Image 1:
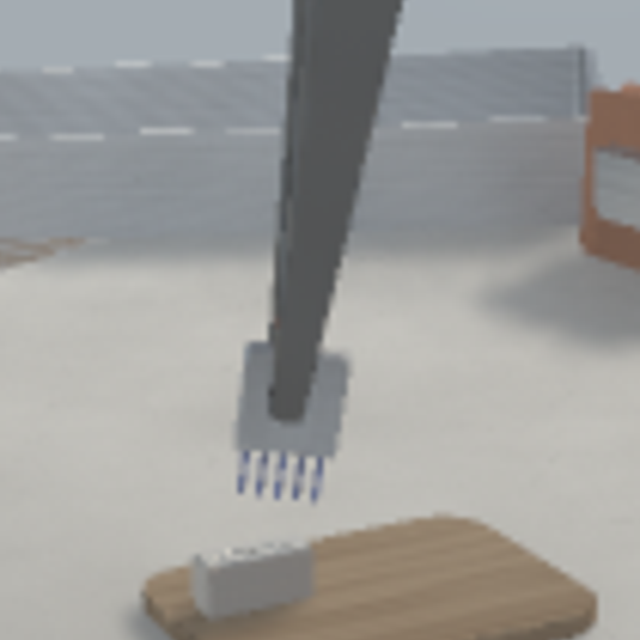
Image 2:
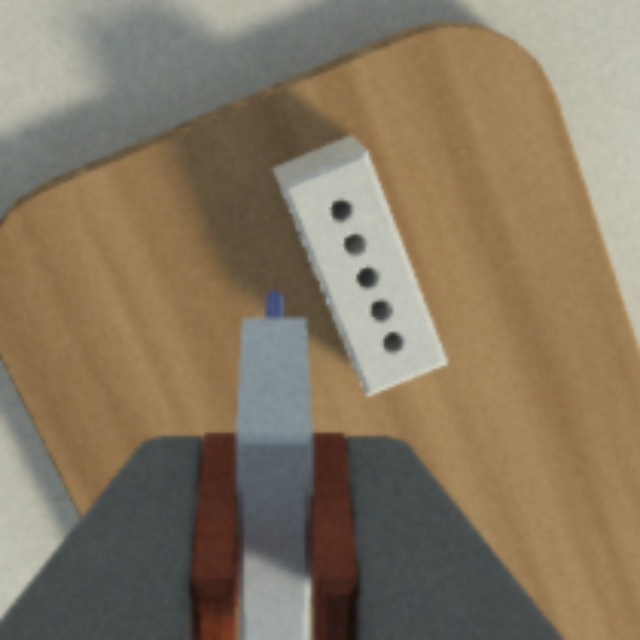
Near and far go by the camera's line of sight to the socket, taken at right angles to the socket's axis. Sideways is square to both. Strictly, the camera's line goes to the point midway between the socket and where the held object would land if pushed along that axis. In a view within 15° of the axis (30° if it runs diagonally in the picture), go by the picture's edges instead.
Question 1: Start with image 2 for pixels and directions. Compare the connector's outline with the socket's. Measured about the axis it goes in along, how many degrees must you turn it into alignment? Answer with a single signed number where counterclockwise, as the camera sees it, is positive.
+22 degrees
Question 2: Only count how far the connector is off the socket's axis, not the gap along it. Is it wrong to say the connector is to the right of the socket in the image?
Yes
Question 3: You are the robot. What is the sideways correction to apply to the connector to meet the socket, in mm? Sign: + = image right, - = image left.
+8.0 mm
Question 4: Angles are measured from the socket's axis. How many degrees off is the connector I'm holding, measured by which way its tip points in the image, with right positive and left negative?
8°
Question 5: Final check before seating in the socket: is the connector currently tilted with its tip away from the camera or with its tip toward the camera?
It is tilted with its tip 7° toward the camera.
